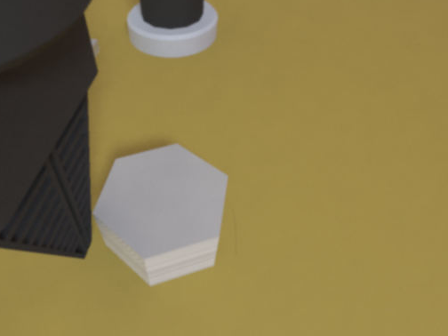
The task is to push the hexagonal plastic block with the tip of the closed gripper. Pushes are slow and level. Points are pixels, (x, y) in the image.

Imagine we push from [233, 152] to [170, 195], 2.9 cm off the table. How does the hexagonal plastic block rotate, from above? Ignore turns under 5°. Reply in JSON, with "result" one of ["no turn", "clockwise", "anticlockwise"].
{"result": "no turn"}
